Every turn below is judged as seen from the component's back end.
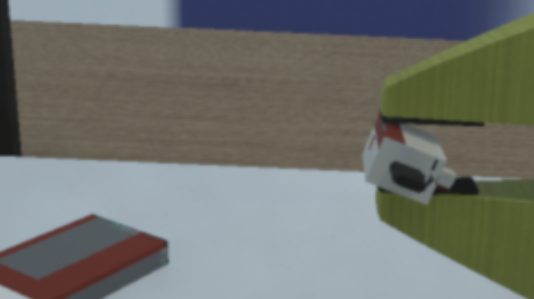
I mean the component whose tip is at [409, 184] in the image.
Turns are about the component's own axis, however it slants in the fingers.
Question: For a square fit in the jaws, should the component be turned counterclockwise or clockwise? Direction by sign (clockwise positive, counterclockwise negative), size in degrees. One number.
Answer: 19
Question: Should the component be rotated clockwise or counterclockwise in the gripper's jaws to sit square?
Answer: Clockwise
